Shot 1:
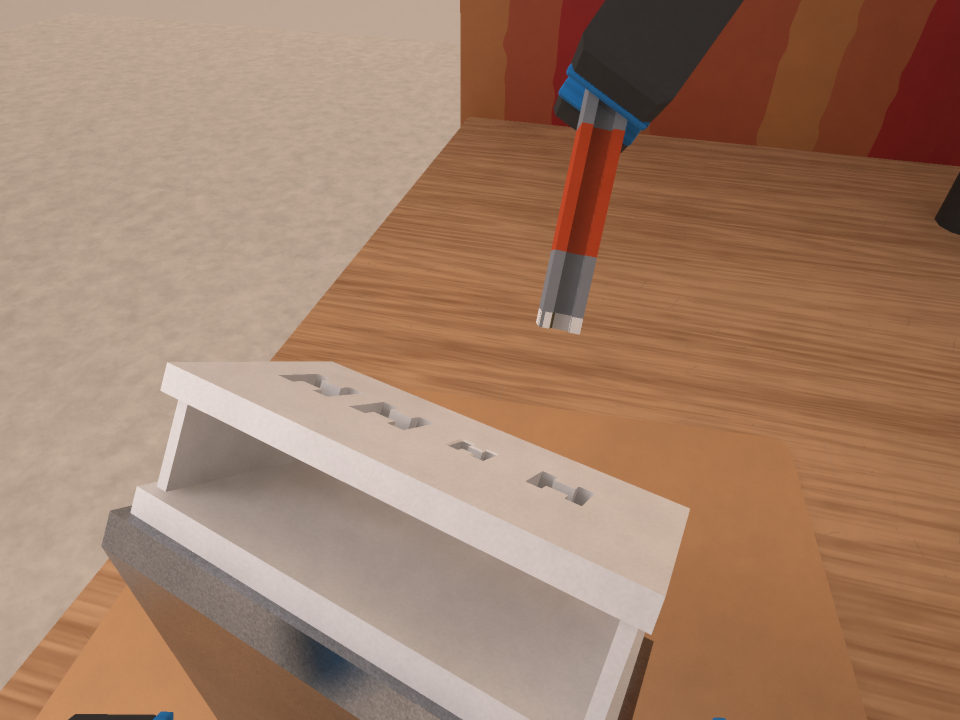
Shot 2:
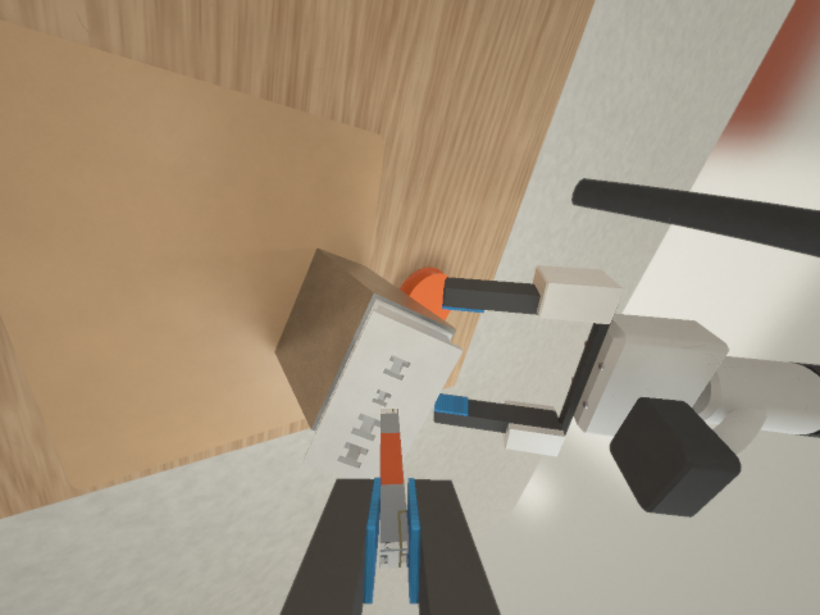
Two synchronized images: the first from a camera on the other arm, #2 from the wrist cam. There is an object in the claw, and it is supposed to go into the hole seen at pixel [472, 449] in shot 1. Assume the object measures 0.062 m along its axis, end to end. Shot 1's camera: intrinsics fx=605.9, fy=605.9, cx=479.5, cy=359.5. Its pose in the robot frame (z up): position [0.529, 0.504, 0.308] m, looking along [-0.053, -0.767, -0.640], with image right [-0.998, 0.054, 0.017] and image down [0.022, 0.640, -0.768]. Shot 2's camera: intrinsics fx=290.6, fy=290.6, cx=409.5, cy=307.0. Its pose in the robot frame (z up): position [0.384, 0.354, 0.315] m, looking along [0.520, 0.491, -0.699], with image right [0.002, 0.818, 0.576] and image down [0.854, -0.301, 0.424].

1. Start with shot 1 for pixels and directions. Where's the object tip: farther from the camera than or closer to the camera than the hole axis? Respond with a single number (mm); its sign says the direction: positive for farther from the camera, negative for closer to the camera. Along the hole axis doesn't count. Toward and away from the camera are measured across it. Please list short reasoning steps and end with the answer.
Shot 1: tip at (557, 328), hole at (472, 449)
Shot 2: tip at (389, 416), hole at (381, 398)
Let g be the gap along the axis, d the offset away from shot 1's camera, and s the offset to the right in shot 1
s ≈ 9.7 mm
In shot 1 it looks 30.0 mm out along the axis: 0.96 g + 0.27 d - 0.01 s = 30.0
In shot 2 it looks 4.3 mm across the axis (right is positive): -1.0 d + 0.07 s = 4.3
Solving: g = 32.4 mm, d = -3.6 mm
Answer: -3.6
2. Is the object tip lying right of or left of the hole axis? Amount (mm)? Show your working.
Tip at (557, 328), hole at (472, 449)
Gap along the axis ≈ 32.2 mm
Pushed straight in, it lands at (511, 467)
Its miss has a component of 43.1 px right
Scale that way ≈ 4.45 px/mm
Offset = 43.1 / 4.45 = 9.7 mm
Answer: Right, 9.7 mm
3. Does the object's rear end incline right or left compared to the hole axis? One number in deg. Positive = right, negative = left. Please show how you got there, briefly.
Tip at (557, 328)
30 mm back along its center line: (587, 186)
If it were straight, that would be at (602, 191)
The difference has a component of 15.1 px left
At about 4.83 px/mm, that's 15.1 / 4.83 = 3.1 mm
Its rear end leans asin(3.1 / 30) = 6° that way, so its tip points right
Answer: -6
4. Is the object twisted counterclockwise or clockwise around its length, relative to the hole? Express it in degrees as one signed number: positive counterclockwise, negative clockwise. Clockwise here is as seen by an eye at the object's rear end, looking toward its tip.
23
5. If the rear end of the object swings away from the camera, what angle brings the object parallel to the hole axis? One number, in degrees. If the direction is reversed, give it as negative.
3
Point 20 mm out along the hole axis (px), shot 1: (498, 366)
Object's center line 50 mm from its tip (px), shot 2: (392, 517)
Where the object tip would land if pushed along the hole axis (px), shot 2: (389, 384)
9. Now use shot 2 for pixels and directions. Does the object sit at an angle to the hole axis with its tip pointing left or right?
Left
